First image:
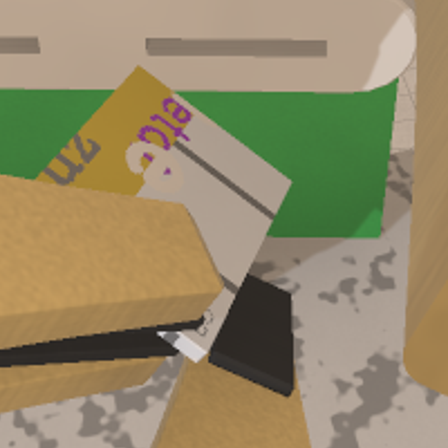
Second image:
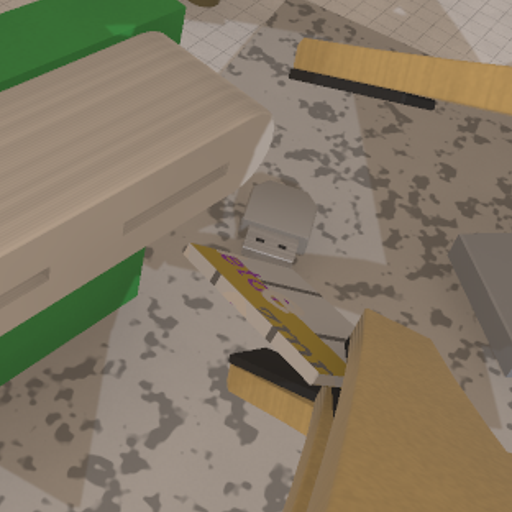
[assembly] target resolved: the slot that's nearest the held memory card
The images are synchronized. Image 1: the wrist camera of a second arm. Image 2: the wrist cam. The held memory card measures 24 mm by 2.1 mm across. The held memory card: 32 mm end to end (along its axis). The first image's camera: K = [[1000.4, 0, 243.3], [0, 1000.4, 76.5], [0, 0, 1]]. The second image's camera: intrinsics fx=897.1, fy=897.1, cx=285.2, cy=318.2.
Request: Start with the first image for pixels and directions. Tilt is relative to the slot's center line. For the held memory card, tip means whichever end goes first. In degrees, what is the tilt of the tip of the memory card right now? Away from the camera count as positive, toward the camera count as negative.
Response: +11.3°
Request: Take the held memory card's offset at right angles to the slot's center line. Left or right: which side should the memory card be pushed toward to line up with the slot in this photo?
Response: right
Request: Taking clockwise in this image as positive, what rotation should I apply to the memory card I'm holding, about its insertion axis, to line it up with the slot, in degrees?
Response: -32.0°
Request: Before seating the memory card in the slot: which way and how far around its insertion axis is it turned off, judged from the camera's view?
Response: clockwise 32.0°
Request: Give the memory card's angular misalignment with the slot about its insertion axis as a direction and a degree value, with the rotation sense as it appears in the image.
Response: clockwise 32.0 deg
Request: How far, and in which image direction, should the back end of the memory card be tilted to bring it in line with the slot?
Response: 16.7° to the right
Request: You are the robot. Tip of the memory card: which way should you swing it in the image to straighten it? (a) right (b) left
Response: b
